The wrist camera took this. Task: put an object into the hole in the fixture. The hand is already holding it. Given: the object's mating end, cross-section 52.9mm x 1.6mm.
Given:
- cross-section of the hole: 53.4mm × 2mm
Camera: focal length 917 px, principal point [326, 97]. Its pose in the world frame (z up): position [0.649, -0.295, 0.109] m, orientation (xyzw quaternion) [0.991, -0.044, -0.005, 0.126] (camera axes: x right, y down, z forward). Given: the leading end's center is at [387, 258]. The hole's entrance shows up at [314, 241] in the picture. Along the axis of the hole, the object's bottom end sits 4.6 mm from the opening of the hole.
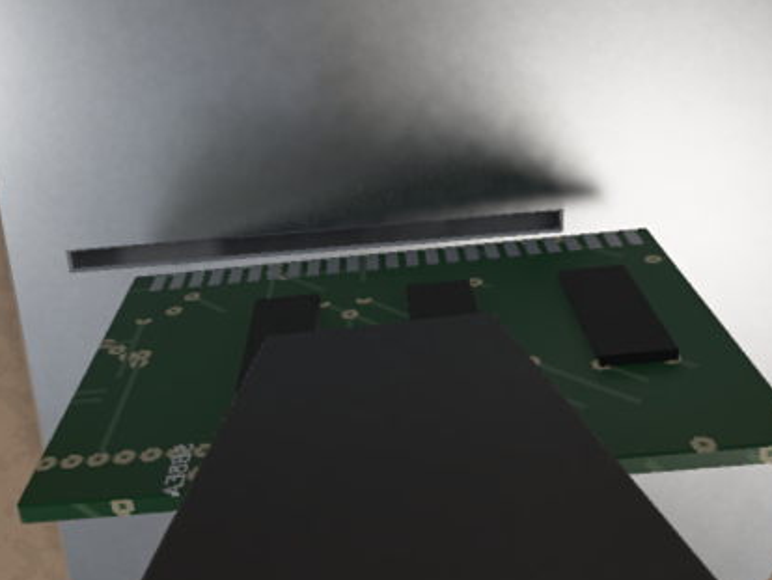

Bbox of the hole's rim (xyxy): [71, 212, 558, 269]
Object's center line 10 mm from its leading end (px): [391, 304]
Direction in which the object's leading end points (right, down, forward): [0.03, -0.26, 0.97]
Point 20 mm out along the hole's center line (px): [311, 333]
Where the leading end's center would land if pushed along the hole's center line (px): [384, 240]
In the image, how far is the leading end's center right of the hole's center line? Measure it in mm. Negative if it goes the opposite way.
+8
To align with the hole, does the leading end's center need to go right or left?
Left
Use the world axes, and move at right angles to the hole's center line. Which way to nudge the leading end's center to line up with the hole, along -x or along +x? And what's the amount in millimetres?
-x, 8 mm
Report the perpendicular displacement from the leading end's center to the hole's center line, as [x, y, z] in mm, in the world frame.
[-7.6, 0.6, 0.0]
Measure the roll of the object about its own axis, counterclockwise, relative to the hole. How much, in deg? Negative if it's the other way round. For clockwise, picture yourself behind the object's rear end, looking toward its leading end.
+2
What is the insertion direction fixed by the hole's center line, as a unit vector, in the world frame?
[0.00, 0.00, -1.00]
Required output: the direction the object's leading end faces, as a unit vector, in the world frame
[0.03, 0.00, -1.00]
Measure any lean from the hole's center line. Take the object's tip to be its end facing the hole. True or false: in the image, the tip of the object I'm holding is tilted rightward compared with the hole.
True
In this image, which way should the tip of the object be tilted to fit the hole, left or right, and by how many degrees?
Left, 2 degrees
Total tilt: 2°
